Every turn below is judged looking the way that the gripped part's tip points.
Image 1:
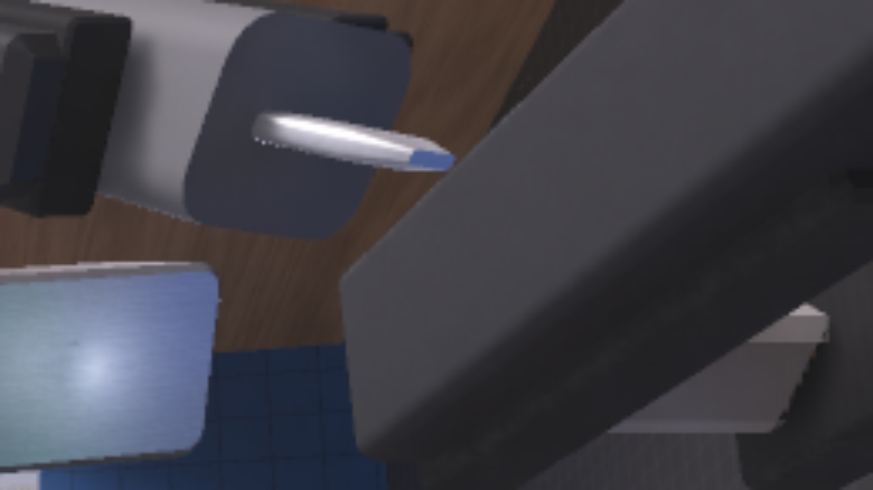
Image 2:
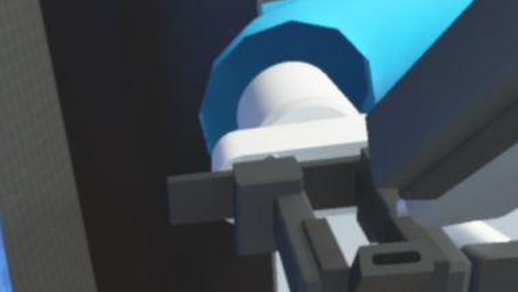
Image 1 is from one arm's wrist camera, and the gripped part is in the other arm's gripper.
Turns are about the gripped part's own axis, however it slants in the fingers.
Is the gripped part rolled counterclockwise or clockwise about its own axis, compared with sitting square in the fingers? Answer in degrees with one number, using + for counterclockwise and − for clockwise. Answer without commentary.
+7.9
